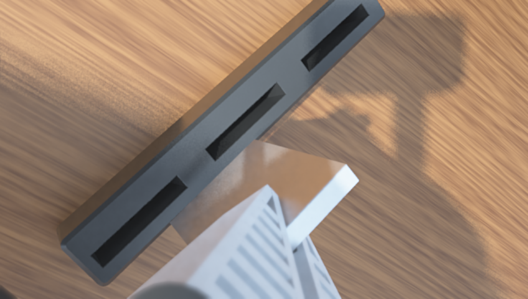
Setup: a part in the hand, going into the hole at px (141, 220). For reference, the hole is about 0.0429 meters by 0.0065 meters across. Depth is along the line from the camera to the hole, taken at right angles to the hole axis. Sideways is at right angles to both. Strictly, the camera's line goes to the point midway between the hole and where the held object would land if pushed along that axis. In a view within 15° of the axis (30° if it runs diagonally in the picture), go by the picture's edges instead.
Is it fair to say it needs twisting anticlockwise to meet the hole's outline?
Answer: No

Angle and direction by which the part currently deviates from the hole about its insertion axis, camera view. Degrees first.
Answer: 3° counterclockwise

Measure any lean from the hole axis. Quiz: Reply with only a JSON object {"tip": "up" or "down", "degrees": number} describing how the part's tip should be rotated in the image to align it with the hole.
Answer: {"tip": "down", "degrees": 7}

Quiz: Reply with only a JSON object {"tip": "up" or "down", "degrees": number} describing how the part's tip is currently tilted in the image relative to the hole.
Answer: {"tip": "up", "degrees": 7}

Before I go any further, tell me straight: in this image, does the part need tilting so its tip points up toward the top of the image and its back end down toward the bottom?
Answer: No

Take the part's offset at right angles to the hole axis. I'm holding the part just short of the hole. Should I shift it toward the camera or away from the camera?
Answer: I should shift it toward the camera.

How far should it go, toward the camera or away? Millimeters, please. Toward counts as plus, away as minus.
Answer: +16 mm

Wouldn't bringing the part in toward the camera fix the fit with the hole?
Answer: Yes

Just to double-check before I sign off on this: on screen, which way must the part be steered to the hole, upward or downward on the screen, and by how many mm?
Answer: Downward, 22 mm
